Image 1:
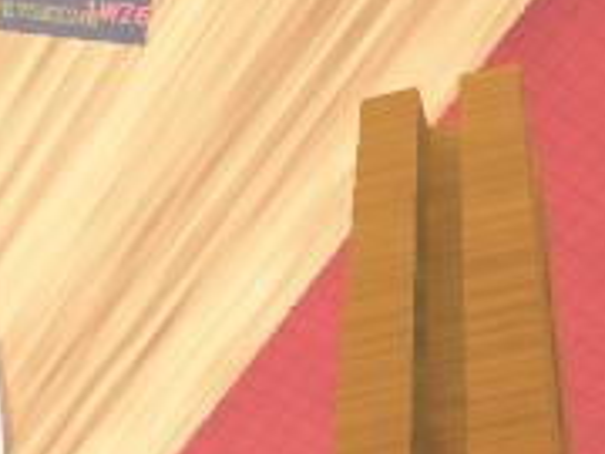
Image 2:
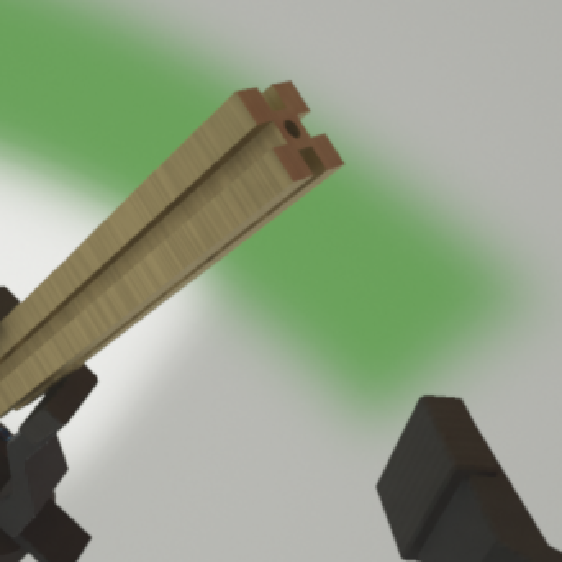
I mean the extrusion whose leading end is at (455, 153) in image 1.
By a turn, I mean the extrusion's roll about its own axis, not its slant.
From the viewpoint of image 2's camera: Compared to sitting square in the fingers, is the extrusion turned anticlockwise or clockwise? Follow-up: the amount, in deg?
clockwise, 20°
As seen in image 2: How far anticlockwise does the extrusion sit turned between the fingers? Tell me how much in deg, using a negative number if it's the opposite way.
-20
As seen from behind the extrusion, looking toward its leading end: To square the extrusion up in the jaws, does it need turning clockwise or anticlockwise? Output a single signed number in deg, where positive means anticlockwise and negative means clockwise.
-20
